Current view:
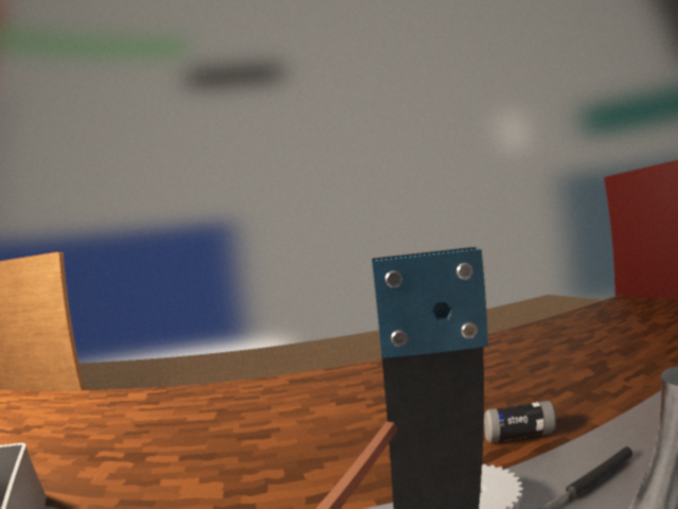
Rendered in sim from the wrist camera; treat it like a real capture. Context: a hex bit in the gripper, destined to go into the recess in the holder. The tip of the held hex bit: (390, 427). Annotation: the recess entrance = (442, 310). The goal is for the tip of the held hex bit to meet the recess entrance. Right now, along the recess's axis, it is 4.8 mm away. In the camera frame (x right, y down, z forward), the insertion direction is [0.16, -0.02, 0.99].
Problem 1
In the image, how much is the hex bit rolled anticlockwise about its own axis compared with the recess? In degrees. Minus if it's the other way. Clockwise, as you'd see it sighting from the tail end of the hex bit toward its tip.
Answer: -4

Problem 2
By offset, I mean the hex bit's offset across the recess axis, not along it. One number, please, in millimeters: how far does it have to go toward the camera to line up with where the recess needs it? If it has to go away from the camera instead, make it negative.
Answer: +30.2 mm

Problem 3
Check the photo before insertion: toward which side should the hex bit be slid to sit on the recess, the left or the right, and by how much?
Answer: The right, 19.9 mm

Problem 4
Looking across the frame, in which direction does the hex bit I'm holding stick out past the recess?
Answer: To the left.

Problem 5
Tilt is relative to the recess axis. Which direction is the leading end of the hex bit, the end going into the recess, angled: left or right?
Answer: right

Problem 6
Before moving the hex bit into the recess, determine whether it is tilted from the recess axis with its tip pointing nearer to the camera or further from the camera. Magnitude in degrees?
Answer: 0°

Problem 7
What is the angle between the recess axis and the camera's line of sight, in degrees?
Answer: 13°

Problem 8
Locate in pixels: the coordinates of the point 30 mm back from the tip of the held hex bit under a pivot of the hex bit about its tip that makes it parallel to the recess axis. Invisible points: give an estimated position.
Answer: (387, 490)

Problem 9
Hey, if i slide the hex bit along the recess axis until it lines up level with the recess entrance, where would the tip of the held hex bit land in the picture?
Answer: (390, 420)

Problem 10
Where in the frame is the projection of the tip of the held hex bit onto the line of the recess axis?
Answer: (444, 313)
